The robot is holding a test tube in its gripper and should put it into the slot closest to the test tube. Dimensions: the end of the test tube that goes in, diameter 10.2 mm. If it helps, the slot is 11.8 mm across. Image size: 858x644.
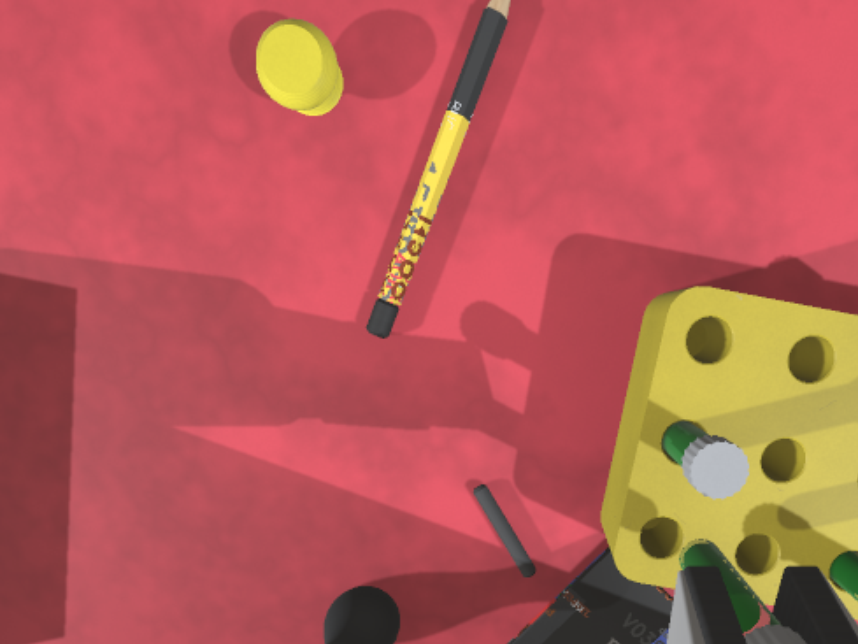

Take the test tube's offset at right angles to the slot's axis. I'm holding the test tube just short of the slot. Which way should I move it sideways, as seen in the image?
Left.

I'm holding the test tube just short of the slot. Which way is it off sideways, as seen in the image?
Right.

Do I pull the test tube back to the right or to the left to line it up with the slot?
left
